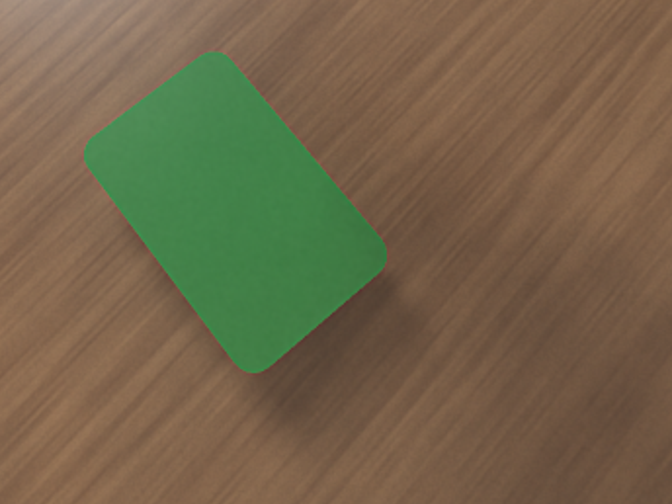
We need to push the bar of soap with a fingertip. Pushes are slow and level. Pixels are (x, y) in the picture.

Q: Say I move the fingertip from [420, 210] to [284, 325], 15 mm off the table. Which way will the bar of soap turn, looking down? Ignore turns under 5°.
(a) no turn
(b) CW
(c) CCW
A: b
